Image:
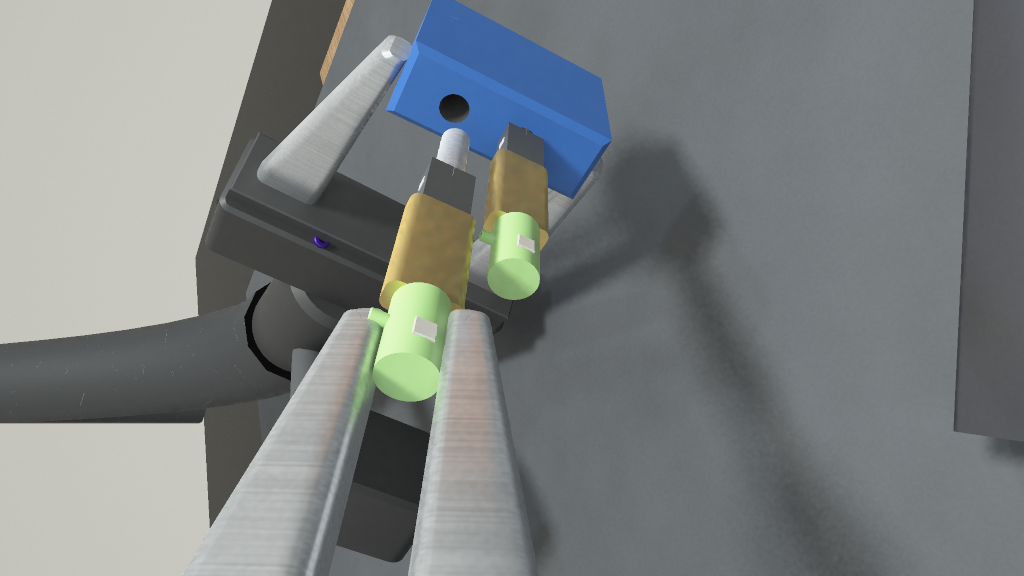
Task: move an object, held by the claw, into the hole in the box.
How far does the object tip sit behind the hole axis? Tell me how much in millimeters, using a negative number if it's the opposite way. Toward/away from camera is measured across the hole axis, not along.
-0.5
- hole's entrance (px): (454, 108)
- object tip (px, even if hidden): (456, 139)
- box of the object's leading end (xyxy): [444, 128, 467, 149]
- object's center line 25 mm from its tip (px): (442, 207)
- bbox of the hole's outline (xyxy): [439, 94, 469, 122]
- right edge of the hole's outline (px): (469, 112)
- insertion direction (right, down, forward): [0.03, -0.62, 0.78]
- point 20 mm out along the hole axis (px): (444, 153)
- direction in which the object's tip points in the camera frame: [0.03, -0.62, 0.78]
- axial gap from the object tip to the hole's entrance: 14.1 mm
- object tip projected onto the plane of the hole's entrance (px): (462, 108)
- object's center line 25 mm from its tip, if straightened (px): (442, 207)
